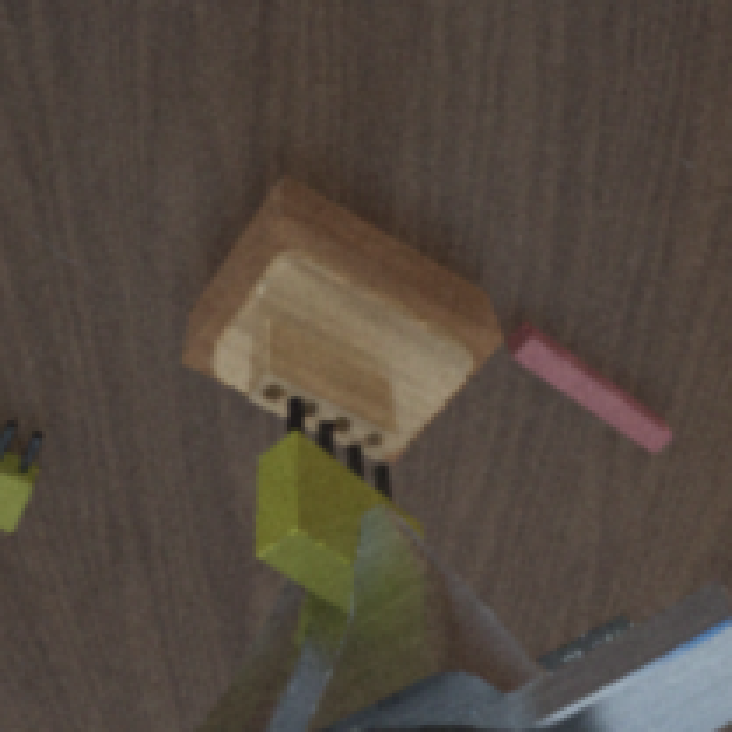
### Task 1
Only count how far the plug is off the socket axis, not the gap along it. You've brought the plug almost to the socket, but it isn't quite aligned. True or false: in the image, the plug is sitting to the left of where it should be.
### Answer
False

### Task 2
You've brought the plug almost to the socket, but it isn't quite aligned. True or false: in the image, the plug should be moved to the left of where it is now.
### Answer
True

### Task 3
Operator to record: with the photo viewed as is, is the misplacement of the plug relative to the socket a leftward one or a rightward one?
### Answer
Rightward

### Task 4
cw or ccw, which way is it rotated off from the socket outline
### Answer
cw

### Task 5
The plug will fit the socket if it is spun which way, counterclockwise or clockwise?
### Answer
counterclockwise

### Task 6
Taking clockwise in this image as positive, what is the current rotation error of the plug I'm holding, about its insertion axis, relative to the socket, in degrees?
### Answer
+14°

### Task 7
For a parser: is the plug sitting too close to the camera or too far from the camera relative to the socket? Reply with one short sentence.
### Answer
It is too close to the camera.

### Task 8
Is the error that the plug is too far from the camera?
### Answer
No

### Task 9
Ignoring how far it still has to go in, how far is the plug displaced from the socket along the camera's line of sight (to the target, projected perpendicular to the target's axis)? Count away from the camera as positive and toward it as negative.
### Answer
-3 mm
